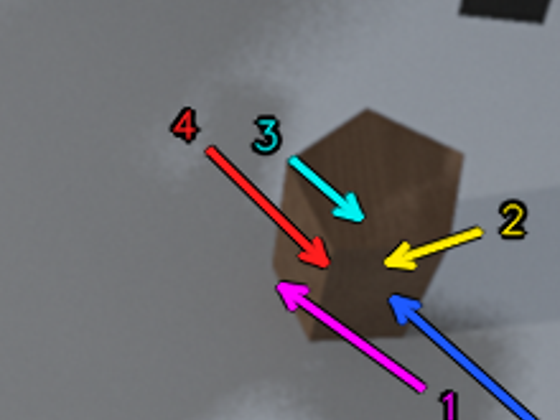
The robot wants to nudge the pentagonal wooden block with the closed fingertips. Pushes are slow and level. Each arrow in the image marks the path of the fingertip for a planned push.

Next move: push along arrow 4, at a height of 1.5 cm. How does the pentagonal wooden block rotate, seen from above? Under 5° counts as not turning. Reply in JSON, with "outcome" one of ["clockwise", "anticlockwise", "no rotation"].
{"outcome": "anticlockwise"}
